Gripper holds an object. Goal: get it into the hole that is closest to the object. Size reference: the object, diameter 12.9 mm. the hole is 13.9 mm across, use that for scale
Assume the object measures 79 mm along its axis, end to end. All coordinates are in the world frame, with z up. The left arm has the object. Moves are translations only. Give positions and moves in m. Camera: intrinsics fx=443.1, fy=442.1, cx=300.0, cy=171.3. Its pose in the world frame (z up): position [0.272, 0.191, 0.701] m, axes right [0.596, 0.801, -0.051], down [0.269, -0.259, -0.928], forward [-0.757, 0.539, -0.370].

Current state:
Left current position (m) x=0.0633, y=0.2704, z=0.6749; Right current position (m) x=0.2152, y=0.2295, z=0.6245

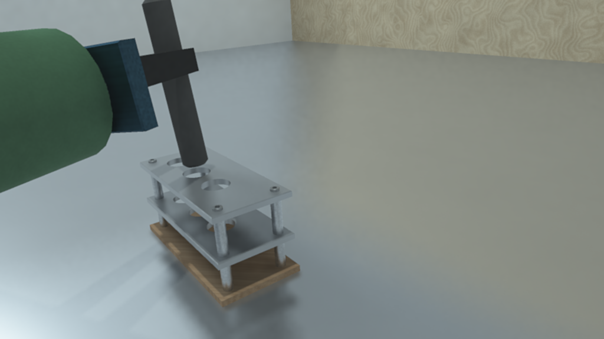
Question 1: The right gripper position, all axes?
x=0.2152, y=0.2295, z=0.6245
